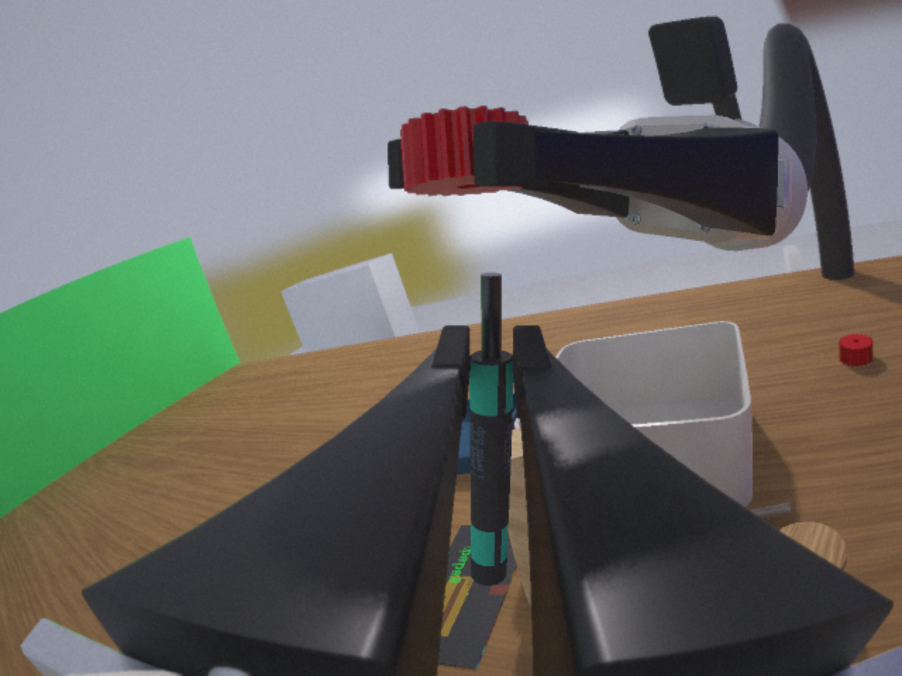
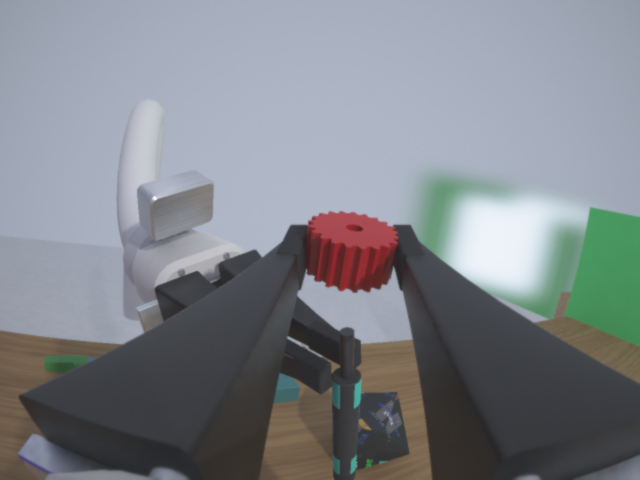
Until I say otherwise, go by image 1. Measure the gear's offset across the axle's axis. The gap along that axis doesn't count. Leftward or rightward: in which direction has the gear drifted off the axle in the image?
Leftward
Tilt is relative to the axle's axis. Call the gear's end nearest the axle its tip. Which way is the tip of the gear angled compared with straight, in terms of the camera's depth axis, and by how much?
Toward the camera, 8.9°
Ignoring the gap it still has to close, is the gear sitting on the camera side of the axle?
Yes
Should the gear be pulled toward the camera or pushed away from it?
pushed
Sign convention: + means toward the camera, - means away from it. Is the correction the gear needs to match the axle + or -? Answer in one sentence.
The correction is -.
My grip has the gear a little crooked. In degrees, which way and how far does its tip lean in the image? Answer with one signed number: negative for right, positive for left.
-3.1°
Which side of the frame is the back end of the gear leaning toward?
Left
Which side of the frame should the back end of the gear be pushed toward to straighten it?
Right
